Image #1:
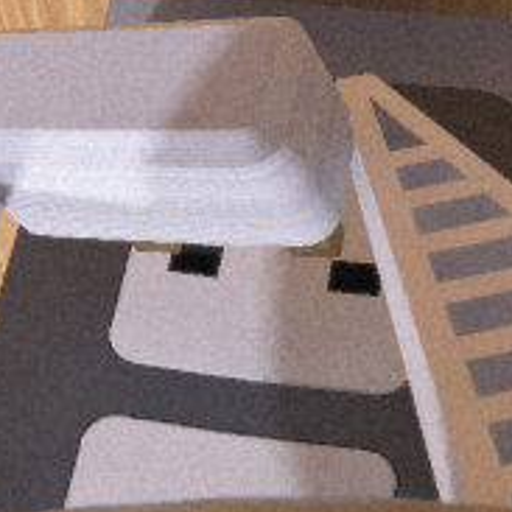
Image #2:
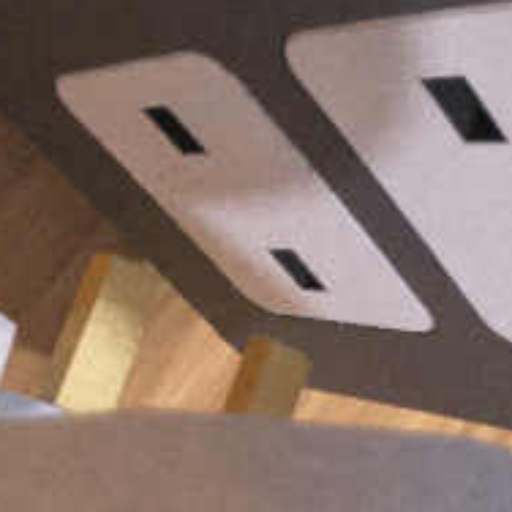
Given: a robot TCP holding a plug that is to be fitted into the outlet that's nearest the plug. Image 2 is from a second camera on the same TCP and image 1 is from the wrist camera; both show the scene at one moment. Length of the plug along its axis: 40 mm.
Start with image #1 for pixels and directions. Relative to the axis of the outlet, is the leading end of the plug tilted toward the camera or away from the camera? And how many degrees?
6 degrees toward
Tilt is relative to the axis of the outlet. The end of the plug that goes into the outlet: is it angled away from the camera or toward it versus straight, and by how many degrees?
Toward the camera, 6°
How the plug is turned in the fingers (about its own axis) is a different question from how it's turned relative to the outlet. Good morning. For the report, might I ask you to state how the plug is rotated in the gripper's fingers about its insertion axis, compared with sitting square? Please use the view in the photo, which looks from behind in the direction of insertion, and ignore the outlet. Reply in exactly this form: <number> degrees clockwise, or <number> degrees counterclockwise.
20 degrees clockwise
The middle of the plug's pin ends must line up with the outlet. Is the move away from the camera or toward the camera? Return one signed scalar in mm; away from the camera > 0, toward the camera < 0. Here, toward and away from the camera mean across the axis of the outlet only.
0.2
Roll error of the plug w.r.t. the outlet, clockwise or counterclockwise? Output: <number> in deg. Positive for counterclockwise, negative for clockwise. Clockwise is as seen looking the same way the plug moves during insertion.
-2
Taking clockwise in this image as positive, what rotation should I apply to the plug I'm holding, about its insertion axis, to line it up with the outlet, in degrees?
-2°
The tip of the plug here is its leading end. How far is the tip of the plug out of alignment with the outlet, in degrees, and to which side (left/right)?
15 degrees, right
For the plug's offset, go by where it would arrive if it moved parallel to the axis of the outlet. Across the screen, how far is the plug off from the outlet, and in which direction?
4.0 mm to the left
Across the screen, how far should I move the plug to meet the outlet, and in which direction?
4.0 mm to the right
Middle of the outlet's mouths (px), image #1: [274, 269]
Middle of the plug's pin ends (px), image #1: [239, 243]
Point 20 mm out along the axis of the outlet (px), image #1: [265, 206]
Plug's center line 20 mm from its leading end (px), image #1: [179, 169]
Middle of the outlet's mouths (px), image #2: [238, 202]
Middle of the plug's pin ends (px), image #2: [210, 305]
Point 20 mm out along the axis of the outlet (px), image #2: [132, 349]
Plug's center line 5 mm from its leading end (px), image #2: [193, 350]
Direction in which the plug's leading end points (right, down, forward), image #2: [0.37, -0.93, 0.02]
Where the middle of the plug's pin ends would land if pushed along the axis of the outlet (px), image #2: [267, 226]
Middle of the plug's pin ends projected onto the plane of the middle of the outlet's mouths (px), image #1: [246, 275]
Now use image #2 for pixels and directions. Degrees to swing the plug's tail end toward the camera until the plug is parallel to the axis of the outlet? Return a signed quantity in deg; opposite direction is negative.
8
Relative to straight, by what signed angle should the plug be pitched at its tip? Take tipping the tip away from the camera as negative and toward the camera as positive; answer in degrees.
-8°
